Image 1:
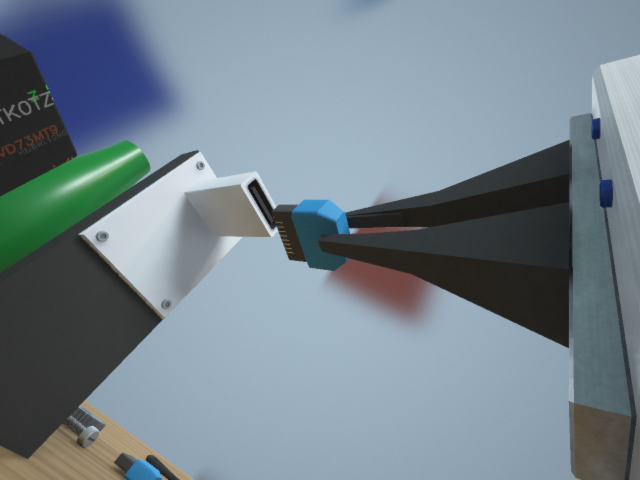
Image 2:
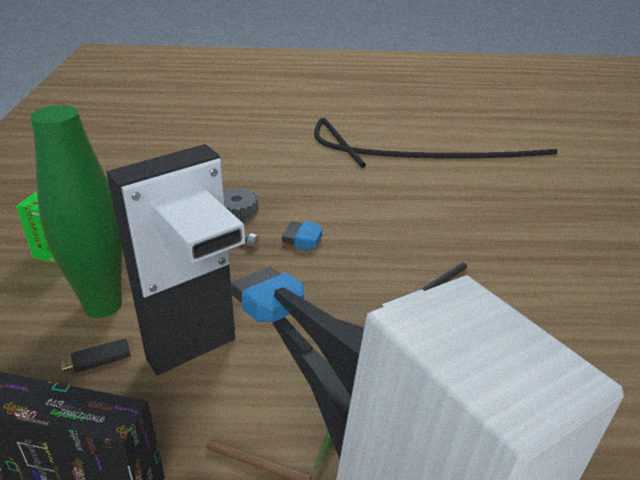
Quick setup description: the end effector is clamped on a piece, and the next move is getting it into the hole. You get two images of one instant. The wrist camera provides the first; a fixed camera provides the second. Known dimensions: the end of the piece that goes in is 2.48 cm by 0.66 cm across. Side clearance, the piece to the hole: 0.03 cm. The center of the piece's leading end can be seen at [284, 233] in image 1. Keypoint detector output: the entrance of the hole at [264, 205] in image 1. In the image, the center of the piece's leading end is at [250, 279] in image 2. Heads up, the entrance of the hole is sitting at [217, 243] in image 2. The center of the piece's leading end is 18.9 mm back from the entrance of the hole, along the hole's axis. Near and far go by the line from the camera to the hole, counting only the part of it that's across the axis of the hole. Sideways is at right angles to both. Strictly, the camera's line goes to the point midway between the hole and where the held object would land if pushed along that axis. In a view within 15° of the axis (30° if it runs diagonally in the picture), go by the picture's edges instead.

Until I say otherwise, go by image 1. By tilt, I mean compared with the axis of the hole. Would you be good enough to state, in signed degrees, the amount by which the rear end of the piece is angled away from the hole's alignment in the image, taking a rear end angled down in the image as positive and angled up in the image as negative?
+4°
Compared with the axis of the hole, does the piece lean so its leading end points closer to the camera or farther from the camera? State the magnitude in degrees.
6 degrees closer
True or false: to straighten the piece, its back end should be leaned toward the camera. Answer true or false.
true
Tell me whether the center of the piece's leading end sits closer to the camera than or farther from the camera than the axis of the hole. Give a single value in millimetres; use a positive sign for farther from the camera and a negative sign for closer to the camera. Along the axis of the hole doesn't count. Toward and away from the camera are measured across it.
-7.1
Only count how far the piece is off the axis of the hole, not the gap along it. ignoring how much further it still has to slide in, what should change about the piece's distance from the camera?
make it farther
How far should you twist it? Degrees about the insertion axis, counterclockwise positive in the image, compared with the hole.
+6
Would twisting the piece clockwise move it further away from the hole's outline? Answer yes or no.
Yes
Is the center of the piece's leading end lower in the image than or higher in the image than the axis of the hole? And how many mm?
12.8 mm lower
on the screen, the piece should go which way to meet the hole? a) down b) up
b
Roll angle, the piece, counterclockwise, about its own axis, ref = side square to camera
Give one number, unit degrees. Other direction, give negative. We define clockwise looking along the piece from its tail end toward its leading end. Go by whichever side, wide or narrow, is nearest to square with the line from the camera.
36
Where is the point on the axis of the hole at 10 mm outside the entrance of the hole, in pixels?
[279, 203]
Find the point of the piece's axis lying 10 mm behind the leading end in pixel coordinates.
[304, 234]
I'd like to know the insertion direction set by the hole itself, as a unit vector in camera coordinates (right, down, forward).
[-0.80, -0.01, 0.60]
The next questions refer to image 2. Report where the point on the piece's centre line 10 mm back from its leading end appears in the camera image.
[263, 289]
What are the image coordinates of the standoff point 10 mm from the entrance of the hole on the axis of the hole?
[227, 253]
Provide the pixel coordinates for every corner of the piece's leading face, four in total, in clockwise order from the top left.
[229, 282], [270, 265], [270, 277], [229, 294]
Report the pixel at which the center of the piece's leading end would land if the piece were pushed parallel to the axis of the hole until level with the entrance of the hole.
[231, 260]
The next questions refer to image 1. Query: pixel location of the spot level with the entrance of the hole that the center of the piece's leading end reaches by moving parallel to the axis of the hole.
[254, 233]
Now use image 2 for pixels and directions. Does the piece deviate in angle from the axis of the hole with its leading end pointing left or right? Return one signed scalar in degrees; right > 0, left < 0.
-7
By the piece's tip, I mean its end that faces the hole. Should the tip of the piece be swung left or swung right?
It should be swung right.
